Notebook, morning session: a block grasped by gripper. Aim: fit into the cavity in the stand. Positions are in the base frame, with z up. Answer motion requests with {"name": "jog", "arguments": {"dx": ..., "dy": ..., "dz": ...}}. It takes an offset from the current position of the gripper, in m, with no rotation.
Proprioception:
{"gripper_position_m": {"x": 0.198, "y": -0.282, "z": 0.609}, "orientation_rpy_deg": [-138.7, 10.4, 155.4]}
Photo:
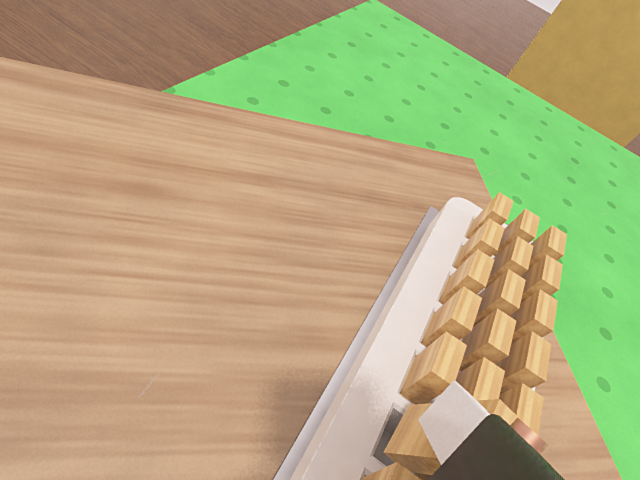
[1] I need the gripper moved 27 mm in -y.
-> {"name": "jog", "arguments": {"dx": 0.000, "dy": -0.027, "dz": 0.000}}
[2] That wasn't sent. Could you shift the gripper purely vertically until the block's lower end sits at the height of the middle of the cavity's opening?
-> {"name": "jog", "arguments": {"dx": 0.000, "dy": 0.000, "dz": -0.005}}
